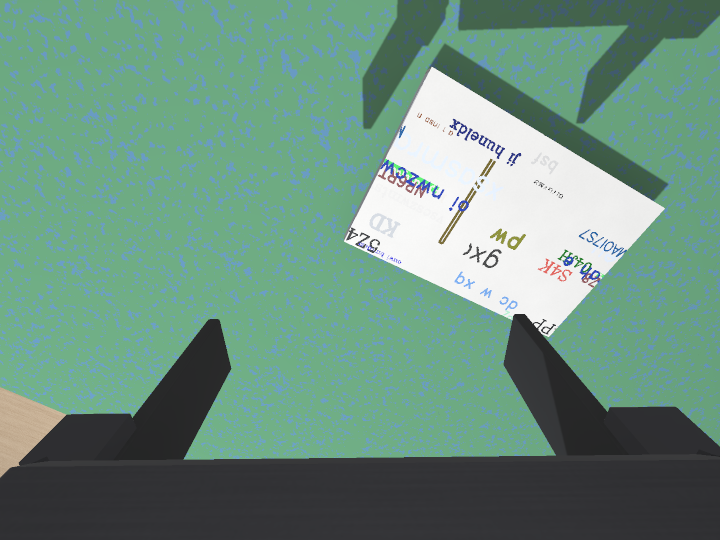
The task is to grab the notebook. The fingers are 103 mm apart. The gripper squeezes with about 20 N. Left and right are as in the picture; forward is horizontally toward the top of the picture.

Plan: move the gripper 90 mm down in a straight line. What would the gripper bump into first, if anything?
The notebook
